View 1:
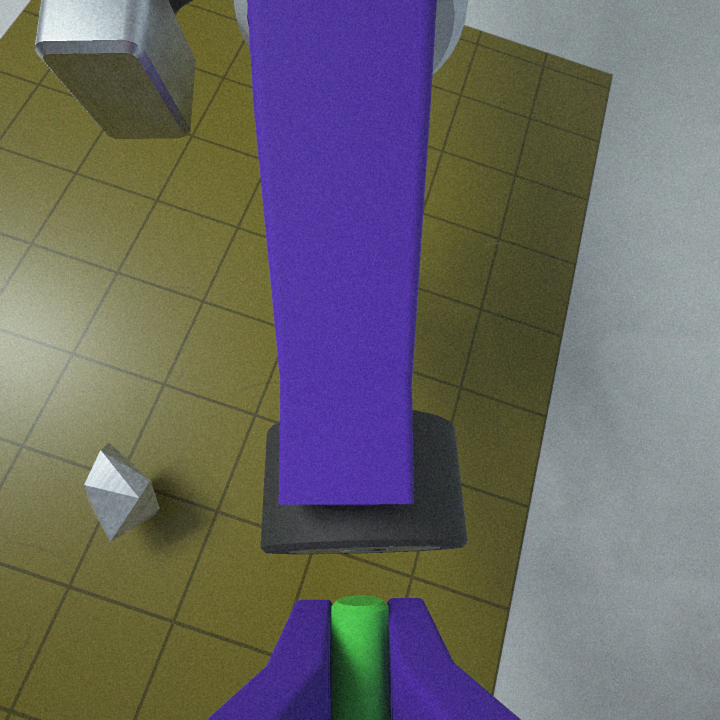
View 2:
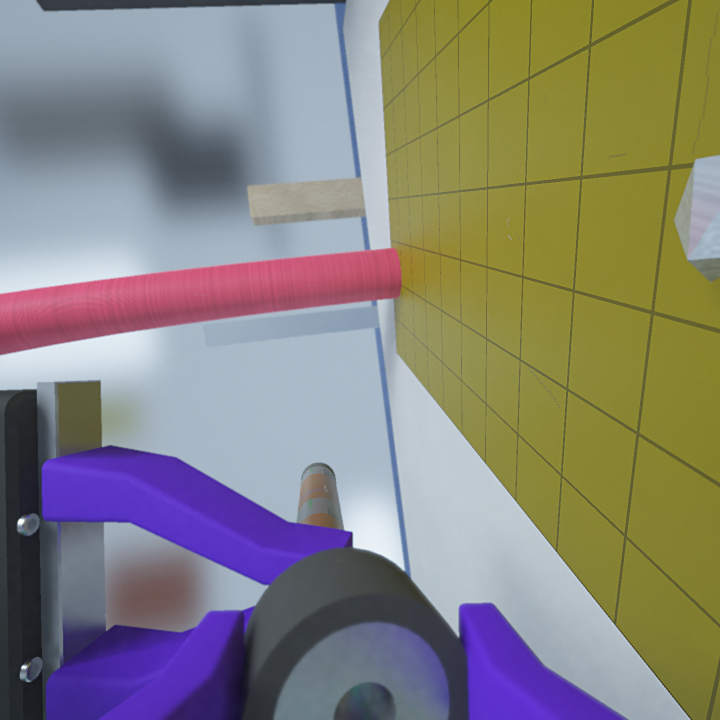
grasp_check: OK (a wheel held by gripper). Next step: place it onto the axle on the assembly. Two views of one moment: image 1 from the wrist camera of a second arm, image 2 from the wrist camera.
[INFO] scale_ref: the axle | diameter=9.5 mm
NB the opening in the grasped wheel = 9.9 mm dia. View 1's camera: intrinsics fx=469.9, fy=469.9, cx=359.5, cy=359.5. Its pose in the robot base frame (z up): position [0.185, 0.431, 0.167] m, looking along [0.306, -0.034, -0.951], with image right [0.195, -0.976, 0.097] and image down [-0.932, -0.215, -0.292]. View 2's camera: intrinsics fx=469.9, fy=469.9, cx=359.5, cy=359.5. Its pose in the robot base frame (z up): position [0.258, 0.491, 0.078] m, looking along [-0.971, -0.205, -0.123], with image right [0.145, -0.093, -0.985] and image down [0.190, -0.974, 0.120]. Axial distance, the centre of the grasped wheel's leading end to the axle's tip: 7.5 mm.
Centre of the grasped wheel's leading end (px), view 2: (338, 640)
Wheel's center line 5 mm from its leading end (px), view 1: (363, 520)
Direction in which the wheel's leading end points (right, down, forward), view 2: [-0.24, 0.03, 0.97]
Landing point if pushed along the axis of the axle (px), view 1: (364, 596)
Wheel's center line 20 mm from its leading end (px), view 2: (364, 712)
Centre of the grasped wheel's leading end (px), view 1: (364, 550)
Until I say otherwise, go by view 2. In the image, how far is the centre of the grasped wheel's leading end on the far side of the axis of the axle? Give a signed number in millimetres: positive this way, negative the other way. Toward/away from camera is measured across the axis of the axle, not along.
1.0
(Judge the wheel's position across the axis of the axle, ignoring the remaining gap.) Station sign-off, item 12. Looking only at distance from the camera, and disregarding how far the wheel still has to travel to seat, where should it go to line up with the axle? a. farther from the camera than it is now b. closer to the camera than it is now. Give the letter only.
b
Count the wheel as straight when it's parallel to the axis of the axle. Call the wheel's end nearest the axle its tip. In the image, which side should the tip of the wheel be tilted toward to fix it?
Right
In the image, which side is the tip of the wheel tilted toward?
Left
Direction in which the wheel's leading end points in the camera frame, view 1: [0.03, 0.91, -0.41]
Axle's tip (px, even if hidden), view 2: (322, 616)
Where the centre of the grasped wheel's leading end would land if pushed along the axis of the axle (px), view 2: (336, 619)
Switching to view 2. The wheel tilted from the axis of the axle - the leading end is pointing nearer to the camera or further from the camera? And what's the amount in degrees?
Further, 0.6°
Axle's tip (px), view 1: (359, 600)
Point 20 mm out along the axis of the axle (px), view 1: (358, 477)
